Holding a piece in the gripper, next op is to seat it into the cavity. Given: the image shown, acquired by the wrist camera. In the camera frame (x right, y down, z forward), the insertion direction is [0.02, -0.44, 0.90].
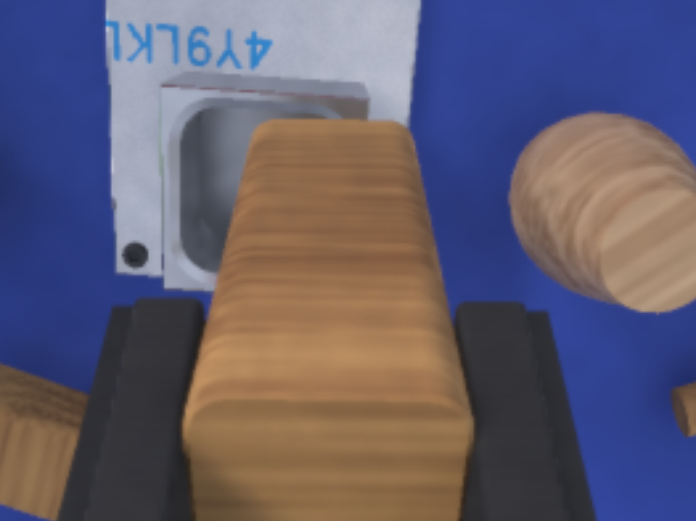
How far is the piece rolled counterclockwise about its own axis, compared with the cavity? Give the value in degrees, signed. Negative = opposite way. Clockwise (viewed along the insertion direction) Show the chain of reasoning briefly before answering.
Across its tip, its midline runs from (255, 198) to (407, 199)
Matched to the cavity, that would run from (255, 194) to (406, 203)
So it's rolled about 3° counterclockwise
Answer: 3
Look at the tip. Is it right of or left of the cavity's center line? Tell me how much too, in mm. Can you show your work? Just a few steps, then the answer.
Tip at (331, 198), cavity at (261, 198)
Gap along the axis ≈ 26.3 mm
Pushed straight in, it lands at (331, 173)
Its miss has a component of 70.8 px right
Scale that way ≈ 4.87 px/mm
Offset = 70.8 / 4.87 = 14.5 mm
Answer: right, 14.5 mm
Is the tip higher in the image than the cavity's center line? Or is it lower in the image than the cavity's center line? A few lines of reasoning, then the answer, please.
Tip at (331, 198), cavity at (261, 198)
Gap along the axis ≈ 26.3 mm
Pushed straight in, it lands at (331, 173)
Its miss has a component of 25.3 px up in the image
Scale that way ≈ 4.97 px/mm
Offset = 25.3 / 4.97 = 5.1 mm
Answer: higher
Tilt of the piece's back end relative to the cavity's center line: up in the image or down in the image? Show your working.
Tip at (331, 198)
50 mm back along its center line: (329, 337)
If it were straight, that would be at (330, 276)
The difference has a component of 63.4 px down in the image
At about 7.32 px/mm, that's 63.4 / 7.32 = 8.7 mm
Its back end leans asin(8.7 / 50) = 10° that way, so its tip points up in the image
Answer: down
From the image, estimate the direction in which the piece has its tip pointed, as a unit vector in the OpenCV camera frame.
[0.02, -0.59, 0.81]
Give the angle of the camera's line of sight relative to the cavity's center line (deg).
12 deg
